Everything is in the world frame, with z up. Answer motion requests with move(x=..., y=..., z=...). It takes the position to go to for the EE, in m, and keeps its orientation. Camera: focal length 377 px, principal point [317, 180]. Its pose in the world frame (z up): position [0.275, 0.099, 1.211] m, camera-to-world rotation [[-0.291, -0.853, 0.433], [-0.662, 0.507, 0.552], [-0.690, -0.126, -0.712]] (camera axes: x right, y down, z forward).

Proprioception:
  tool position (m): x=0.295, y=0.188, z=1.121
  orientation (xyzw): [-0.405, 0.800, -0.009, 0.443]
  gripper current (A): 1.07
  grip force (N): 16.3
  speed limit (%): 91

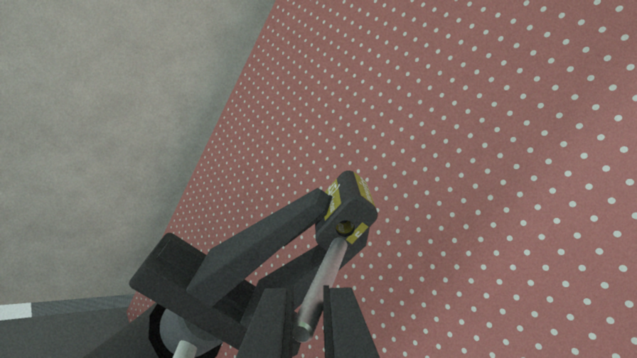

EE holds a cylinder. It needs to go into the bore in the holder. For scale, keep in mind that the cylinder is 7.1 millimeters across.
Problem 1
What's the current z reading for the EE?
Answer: 1.121
